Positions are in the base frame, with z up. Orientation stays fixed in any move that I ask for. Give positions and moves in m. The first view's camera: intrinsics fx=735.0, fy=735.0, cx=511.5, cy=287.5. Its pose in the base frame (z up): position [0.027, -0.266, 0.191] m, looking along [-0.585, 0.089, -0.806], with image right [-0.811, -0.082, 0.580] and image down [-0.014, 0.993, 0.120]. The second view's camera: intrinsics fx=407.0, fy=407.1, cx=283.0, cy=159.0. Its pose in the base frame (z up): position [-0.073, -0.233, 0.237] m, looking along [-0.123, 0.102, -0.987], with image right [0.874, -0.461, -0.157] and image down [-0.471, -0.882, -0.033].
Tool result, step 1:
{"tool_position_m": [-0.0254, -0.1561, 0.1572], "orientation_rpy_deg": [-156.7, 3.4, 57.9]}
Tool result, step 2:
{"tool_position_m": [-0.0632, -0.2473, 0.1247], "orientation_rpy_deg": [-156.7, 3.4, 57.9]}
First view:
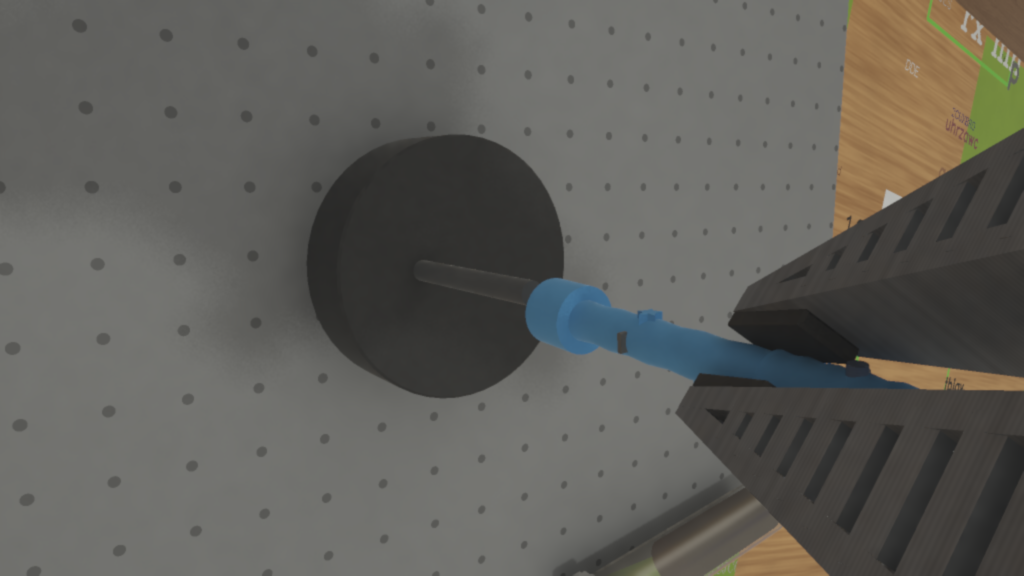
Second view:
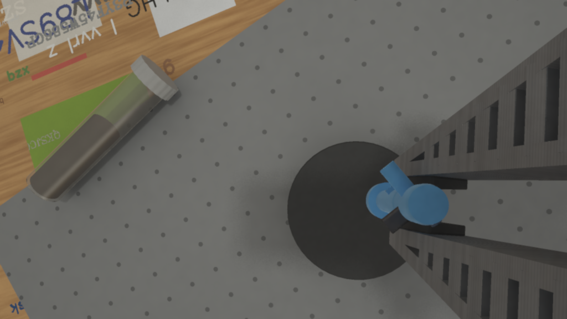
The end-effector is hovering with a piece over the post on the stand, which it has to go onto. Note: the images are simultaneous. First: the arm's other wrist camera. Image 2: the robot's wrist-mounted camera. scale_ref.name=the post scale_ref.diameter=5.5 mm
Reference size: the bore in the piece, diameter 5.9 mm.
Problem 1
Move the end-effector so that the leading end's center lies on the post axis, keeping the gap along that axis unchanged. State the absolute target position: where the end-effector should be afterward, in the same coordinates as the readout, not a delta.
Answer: [-0.0631, -0.2498, 0.1247]
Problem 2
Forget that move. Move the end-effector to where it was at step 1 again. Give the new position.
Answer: [-0.0254, -0.1561, 0.1572]
